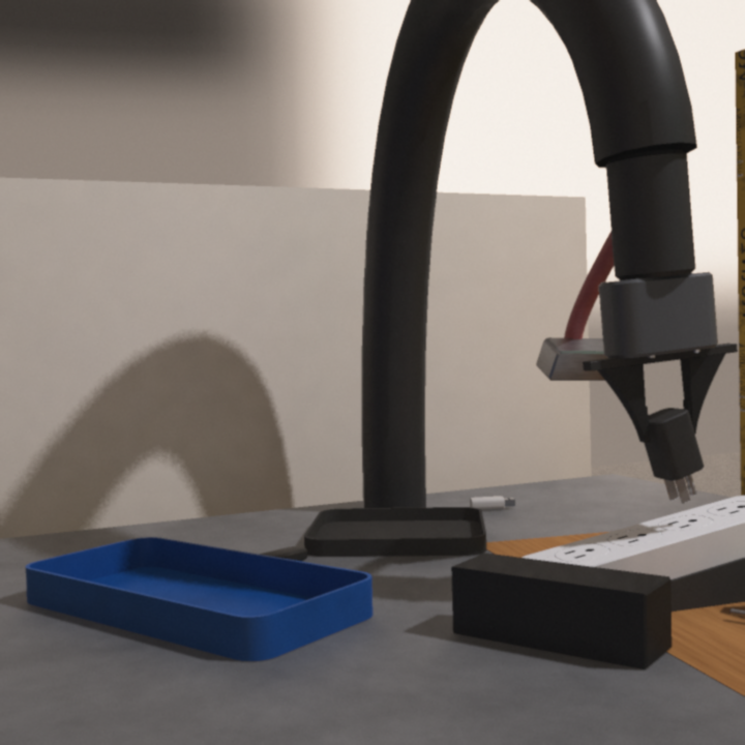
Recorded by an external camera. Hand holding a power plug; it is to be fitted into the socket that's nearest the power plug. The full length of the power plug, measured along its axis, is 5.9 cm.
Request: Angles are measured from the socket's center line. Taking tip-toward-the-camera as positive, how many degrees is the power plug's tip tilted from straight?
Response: -4 degrees
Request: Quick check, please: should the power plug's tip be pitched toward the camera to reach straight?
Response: Yes
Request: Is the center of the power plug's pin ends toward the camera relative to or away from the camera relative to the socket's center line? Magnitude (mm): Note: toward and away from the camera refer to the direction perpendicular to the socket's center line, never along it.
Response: Unclear from this view: probably between 8 mm toward and 3 mm away. A closer look or another angle would help.
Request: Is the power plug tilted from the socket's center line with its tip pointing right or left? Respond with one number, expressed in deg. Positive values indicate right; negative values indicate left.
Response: 7
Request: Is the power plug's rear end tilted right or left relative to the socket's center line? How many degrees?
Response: left, 7°
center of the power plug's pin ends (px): (686, 497)
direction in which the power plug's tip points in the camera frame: [0.31, 0.94, 0.12]
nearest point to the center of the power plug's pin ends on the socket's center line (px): (681, 496)
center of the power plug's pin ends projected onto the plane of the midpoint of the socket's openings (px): (690, 524)
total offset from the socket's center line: 6 mm
